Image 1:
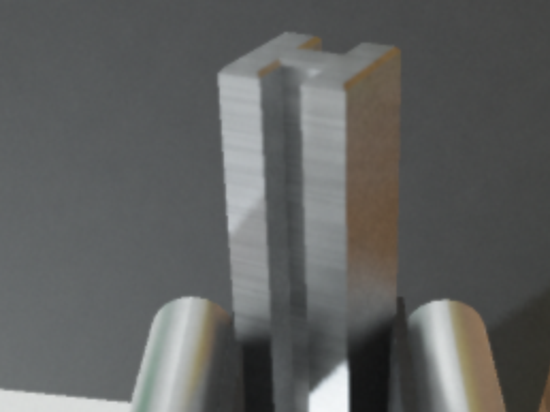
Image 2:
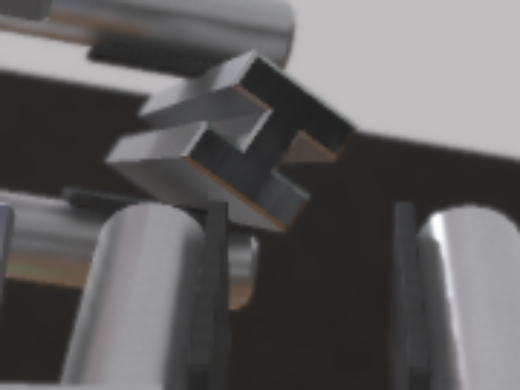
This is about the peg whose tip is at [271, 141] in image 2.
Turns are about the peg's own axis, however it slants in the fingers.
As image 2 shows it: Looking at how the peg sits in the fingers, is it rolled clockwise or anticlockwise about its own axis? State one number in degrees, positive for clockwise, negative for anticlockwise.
26

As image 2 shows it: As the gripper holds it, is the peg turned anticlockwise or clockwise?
Clockwise
